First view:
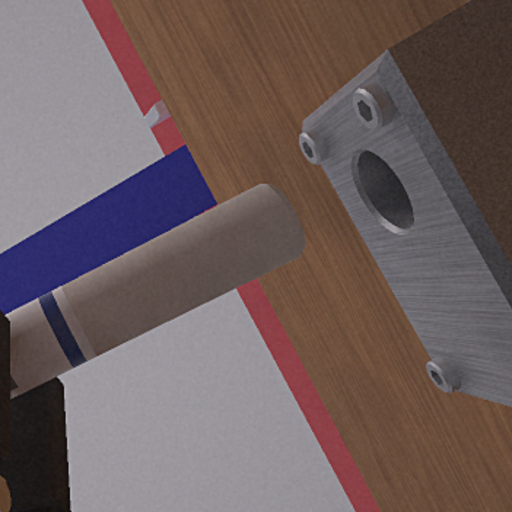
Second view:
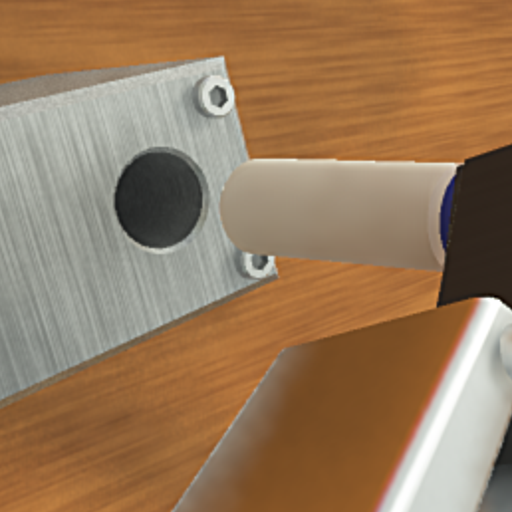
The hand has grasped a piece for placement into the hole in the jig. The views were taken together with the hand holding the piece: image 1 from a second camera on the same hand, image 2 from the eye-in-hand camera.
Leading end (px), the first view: (284, 218)
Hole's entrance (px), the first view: (380, 192)
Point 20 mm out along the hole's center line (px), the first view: (264, 255)
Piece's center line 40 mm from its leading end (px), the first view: (65, 328)
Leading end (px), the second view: (254, 206)
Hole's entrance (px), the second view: (163, 200)
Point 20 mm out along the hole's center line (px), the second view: (252, 201)
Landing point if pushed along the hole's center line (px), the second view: (189, 204)
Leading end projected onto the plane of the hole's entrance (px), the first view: (373, 169)

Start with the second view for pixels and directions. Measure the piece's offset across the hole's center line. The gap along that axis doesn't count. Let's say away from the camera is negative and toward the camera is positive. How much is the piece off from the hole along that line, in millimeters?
-4.4 mm

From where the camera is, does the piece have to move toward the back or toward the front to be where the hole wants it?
front

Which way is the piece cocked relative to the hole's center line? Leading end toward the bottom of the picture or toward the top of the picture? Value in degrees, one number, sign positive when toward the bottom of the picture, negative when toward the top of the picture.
-1.6

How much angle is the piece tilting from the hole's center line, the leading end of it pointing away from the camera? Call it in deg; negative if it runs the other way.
-2.8

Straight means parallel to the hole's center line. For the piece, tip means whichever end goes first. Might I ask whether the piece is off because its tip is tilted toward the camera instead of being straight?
Yes

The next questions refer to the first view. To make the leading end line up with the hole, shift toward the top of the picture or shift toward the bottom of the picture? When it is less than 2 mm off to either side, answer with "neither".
Down

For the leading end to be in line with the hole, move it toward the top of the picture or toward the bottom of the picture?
Down
